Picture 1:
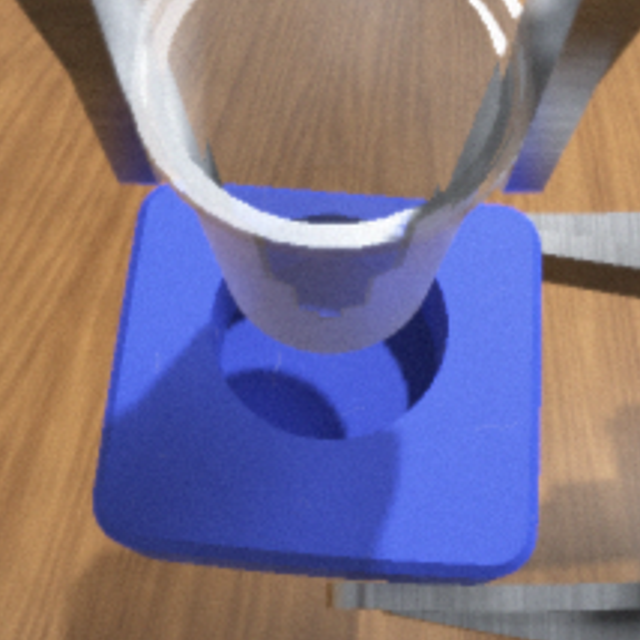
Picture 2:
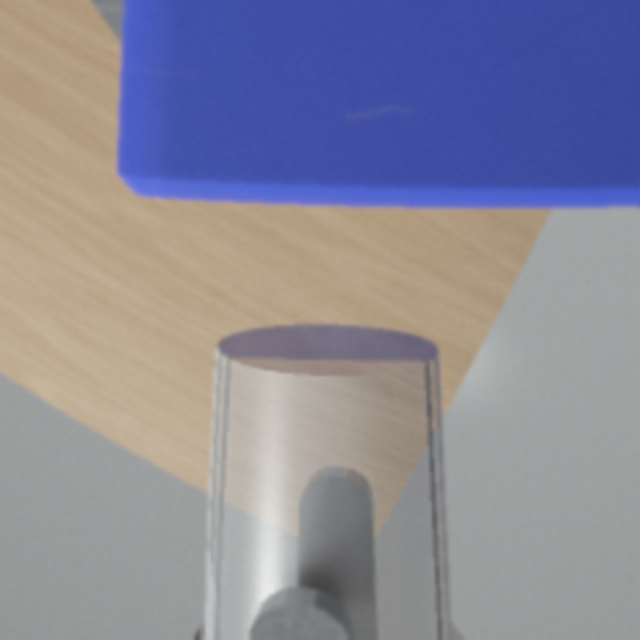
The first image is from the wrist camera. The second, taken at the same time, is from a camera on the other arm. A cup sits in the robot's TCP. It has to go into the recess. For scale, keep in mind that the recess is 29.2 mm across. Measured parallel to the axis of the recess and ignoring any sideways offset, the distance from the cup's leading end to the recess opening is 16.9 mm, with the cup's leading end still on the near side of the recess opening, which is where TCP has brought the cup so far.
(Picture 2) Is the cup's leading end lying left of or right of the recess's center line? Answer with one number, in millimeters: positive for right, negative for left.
-2.5
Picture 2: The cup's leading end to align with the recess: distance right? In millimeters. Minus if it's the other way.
2.5
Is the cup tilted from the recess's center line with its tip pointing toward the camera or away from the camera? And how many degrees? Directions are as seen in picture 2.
0°
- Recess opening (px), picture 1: (329, 323)
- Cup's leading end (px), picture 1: (328, 252)
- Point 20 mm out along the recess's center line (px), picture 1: (331, 263)
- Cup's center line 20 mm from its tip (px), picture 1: (330, 169)
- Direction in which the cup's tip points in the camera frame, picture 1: [-0.01, 0.48, 0.88]
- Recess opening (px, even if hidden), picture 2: (354, 186)
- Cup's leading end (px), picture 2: (328, 347)
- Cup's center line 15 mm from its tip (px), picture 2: (327, 480)
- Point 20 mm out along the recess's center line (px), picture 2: (351, 377)
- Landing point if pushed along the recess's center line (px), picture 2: (330, 185)
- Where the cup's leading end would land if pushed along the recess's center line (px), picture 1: (327, 303)
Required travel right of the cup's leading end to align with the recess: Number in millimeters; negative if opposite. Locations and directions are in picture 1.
0.3
